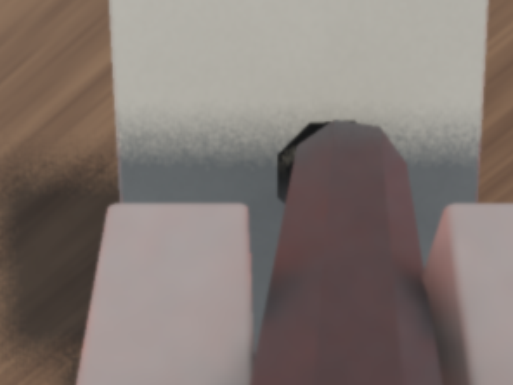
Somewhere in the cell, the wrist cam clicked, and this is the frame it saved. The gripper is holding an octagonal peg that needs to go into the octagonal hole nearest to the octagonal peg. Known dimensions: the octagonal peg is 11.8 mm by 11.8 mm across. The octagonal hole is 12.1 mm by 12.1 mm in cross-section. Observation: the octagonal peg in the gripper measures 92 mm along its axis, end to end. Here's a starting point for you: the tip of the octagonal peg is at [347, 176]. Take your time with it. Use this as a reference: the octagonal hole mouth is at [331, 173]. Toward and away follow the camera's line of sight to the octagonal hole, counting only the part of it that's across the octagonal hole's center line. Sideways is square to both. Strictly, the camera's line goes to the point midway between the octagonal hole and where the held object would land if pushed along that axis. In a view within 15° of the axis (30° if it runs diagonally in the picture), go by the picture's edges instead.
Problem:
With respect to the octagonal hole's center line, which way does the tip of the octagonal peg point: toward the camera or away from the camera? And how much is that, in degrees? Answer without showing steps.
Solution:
away, 9°
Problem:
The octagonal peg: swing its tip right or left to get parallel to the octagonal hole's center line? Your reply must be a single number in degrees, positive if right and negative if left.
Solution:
-7
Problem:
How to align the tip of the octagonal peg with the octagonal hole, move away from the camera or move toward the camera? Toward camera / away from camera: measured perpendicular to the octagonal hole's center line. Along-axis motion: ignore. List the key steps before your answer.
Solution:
Tip at [347, 176], octagonal hole at [331, 173]
Gap along the axis ≈ 5.7 mm
Pushed straight in, it lands at [339, 160]
Its miss has a component of 8.2 px toward the camera
Scale that way ≈ 8.42 px/mm
Offset = 8.2 / 8.42 = 1.0 mm
So: away
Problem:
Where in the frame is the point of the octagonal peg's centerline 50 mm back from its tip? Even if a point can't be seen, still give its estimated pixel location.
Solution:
[343, 338]
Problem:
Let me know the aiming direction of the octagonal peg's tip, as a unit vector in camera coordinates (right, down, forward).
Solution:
[0.14, -0.30, 0.94]
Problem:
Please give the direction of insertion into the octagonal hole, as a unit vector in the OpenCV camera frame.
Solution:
[-0.03, -0.37, 0.93]
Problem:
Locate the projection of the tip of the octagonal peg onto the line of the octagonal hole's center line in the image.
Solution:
[339, 190]
